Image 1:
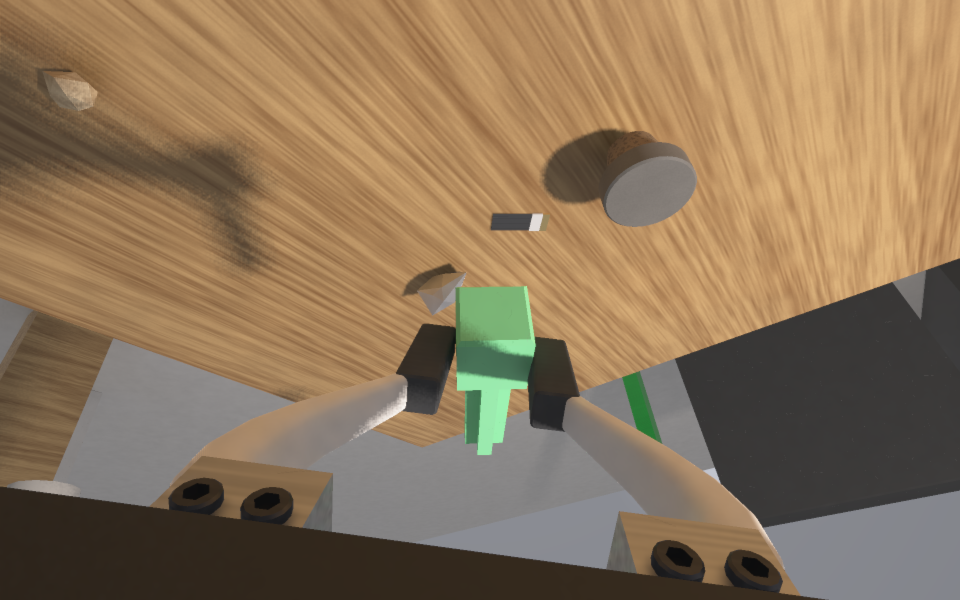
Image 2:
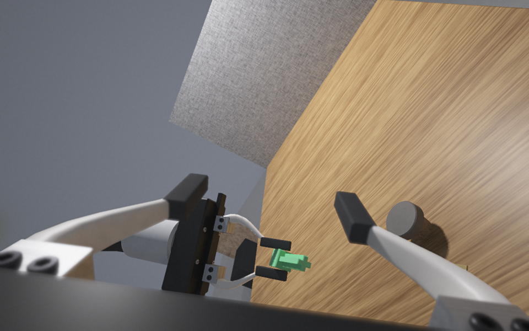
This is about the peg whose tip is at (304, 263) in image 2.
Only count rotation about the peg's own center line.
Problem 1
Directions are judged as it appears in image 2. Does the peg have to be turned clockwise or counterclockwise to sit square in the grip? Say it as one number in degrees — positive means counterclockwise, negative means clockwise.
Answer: +9
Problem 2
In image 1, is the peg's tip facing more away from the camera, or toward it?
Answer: away
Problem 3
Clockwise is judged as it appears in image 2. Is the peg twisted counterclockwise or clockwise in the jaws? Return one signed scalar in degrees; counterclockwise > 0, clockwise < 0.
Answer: -9
